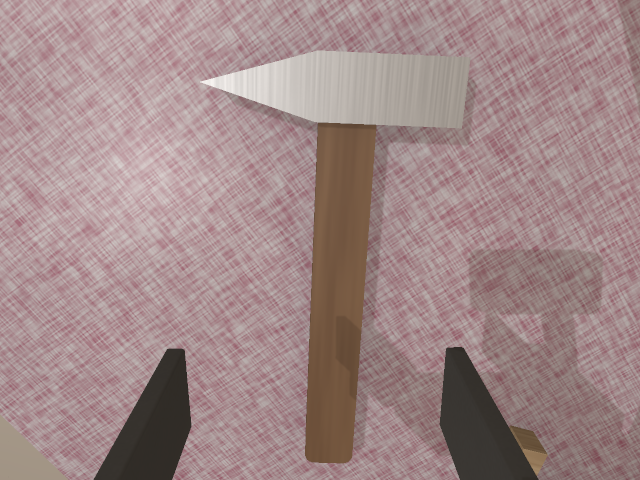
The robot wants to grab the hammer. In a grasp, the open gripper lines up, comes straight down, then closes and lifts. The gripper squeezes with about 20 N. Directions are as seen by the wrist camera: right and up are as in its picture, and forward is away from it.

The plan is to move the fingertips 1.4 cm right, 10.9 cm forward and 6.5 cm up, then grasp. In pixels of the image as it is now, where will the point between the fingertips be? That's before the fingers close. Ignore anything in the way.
(348, 179)

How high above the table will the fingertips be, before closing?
1.0 cm

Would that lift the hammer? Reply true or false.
true

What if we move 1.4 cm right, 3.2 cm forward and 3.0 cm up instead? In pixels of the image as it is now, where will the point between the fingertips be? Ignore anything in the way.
(362, 260)

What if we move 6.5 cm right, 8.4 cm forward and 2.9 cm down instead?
(471, 397)

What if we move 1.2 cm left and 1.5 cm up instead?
(268, 324)

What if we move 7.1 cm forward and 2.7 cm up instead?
(317, 263)

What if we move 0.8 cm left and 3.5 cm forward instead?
(291, 354)

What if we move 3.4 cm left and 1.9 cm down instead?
(177, 460)

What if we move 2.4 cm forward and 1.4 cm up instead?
(316, 315)
